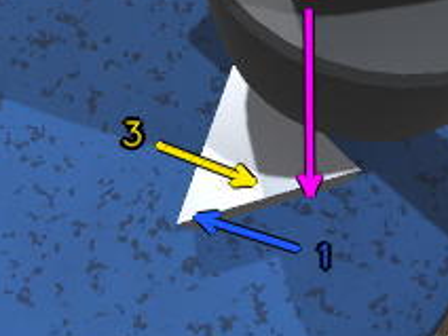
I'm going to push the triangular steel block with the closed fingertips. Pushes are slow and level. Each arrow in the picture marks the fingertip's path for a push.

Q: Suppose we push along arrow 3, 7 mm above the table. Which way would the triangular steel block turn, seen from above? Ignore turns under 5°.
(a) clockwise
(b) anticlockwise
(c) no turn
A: b
